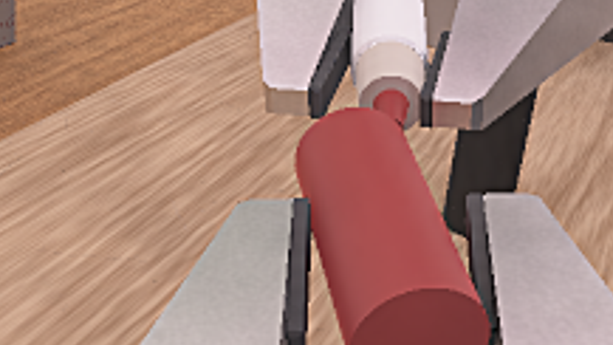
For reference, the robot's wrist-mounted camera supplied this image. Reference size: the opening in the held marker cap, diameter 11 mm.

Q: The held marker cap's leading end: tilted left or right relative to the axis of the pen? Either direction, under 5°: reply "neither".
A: left
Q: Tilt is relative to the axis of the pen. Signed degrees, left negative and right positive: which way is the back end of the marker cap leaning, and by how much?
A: +12.1°
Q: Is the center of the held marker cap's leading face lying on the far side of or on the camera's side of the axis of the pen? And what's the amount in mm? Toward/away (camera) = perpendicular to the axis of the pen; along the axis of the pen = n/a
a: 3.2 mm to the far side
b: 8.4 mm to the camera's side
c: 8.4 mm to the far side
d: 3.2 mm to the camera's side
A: a
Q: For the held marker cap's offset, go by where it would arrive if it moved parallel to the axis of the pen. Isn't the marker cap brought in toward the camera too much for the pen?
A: No
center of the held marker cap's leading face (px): [351, 156]
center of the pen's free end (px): [391, 128]
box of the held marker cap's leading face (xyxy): [294, 105, 406, 204]
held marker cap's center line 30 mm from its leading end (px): [406, 306]
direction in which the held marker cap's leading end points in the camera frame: [-0.21, -0.60, 0.77]
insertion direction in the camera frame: [0.00, -0.61, 0.80]
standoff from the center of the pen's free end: 1.6 mm
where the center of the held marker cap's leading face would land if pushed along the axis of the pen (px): [351, 149]
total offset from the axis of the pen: 6.0 mm
